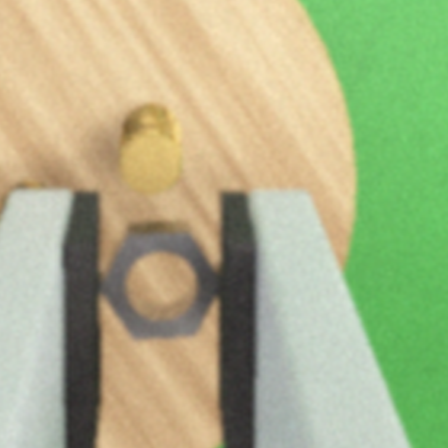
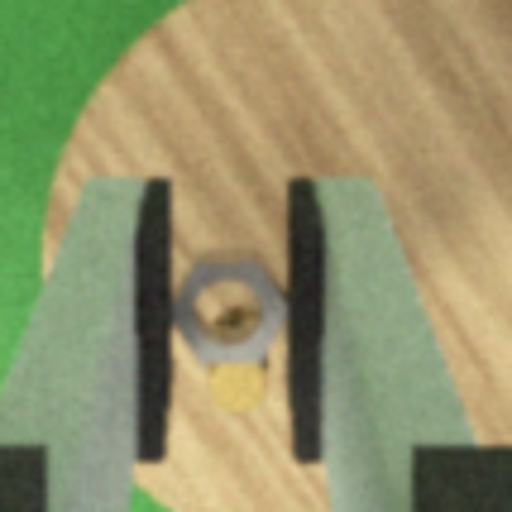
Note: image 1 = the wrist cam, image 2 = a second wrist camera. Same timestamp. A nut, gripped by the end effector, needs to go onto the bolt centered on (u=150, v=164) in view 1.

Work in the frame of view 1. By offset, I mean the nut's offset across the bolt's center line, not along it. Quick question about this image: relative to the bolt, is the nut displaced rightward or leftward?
It's displaced rightward.
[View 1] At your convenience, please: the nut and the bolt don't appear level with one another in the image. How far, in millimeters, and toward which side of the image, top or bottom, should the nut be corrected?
Toward the top, 10 mm
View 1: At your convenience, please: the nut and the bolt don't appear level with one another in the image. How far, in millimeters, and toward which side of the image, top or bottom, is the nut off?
Toward the bottom, 10 mm
